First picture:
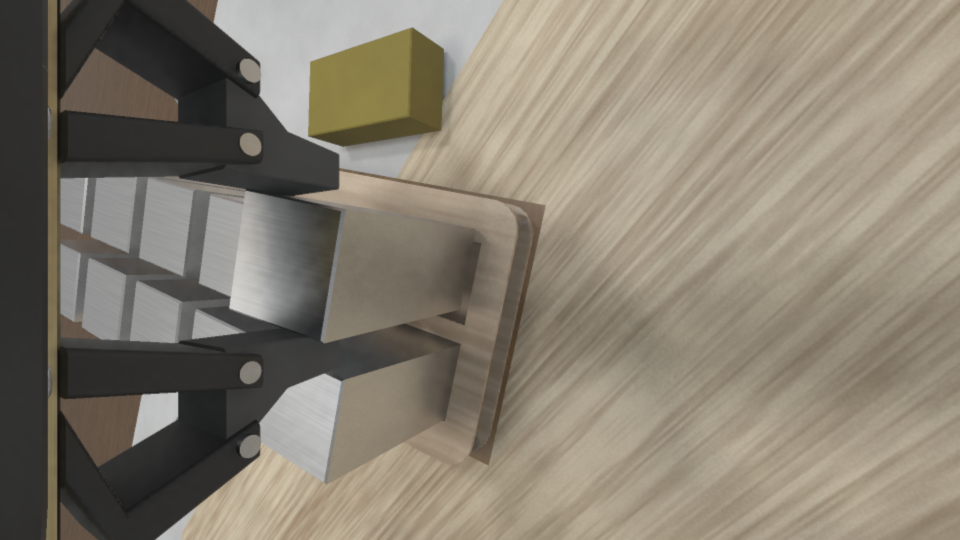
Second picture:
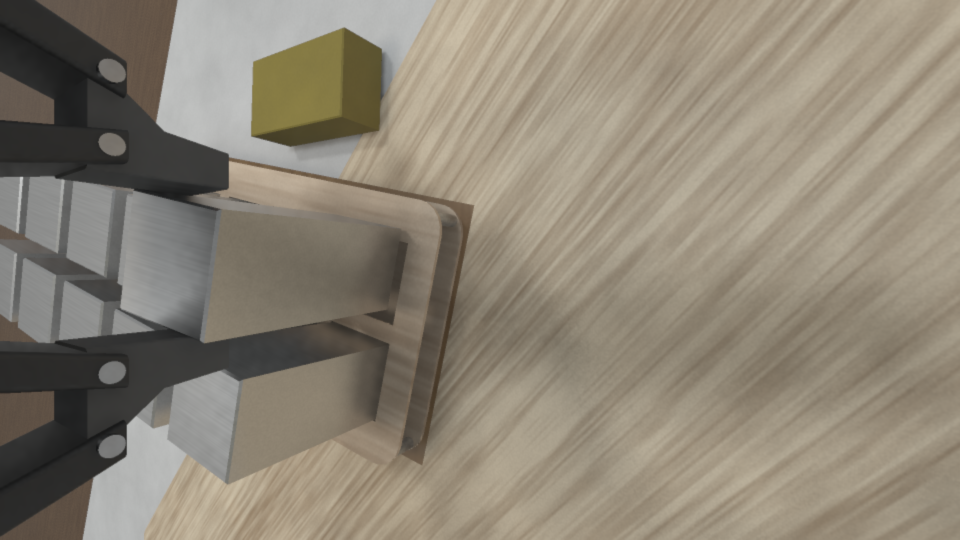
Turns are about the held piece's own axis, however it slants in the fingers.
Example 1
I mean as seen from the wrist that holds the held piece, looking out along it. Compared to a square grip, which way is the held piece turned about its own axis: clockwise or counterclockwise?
clockwise

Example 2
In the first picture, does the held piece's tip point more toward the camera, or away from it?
away
